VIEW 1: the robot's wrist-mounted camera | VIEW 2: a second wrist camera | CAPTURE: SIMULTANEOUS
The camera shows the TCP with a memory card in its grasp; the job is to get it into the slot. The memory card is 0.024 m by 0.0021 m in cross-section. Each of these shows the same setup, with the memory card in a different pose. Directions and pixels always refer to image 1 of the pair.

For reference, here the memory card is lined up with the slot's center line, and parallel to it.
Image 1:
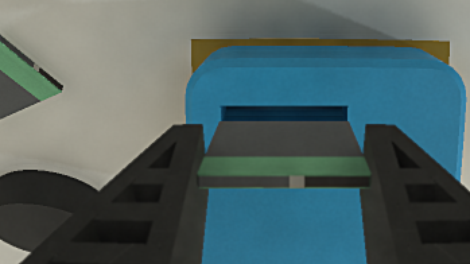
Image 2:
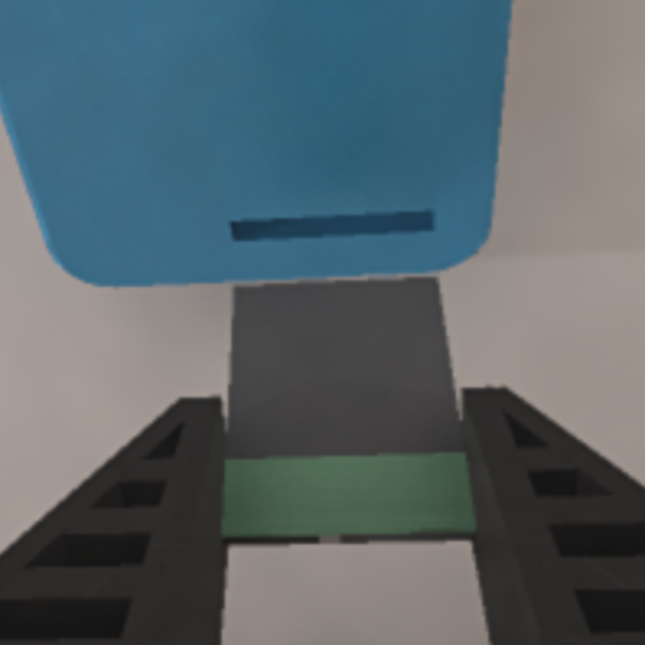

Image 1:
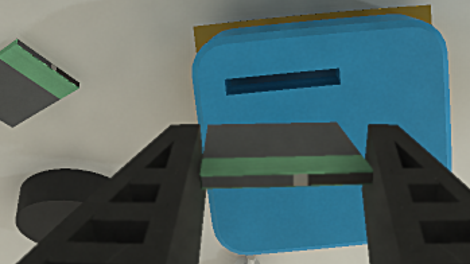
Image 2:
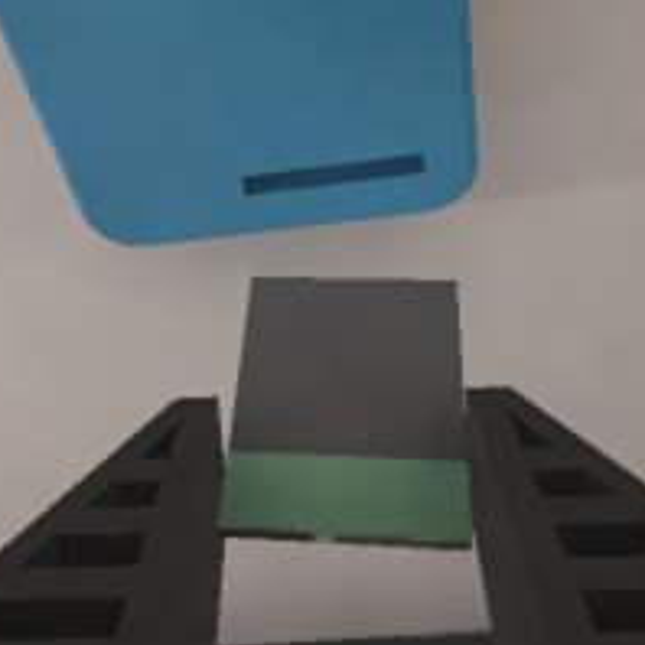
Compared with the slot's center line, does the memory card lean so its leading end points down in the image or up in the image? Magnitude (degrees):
Down, 1 deg
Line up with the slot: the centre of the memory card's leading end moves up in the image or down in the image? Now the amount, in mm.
Up, 4.8 mm
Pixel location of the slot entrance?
[282, 81]
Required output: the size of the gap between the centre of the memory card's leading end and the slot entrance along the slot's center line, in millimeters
24.3 mm

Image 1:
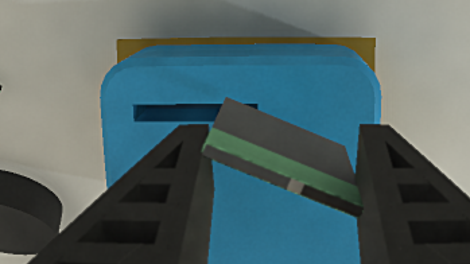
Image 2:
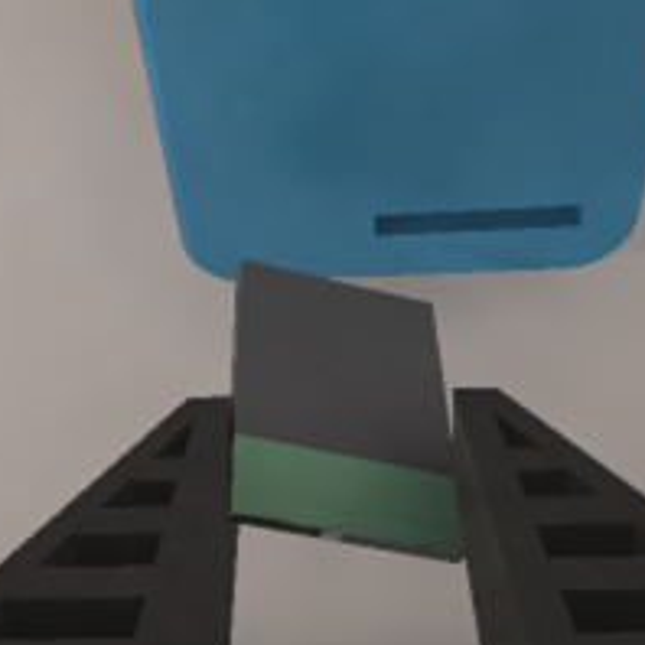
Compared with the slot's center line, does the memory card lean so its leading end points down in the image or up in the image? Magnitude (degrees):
0 deg
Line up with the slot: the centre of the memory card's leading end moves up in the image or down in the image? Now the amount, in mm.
Up, 0.4 mm
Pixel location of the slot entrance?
[194, 112]
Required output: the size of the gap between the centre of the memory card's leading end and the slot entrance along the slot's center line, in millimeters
10.0 mm

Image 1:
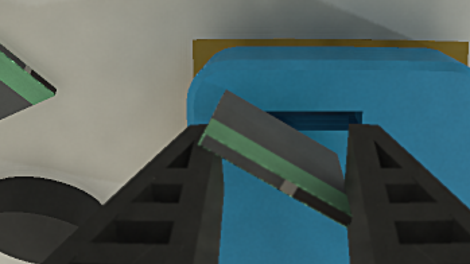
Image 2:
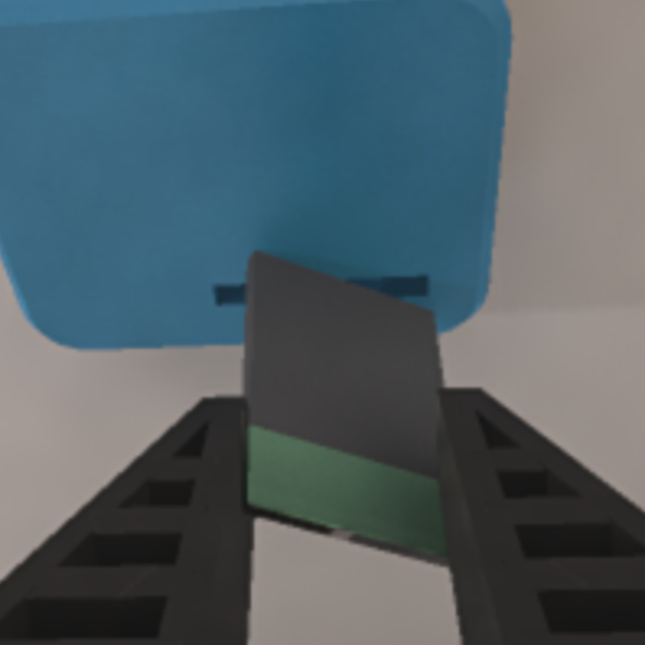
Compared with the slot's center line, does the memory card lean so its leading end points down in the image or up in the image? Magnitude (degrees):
0 deg
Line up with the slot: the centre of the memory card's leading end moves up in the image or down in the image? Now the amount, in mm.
Up, 1.0 mm
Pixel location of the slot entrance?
[293, 120]
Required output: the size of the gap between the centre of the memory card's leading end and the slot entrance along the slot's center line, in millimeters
0.2 mm
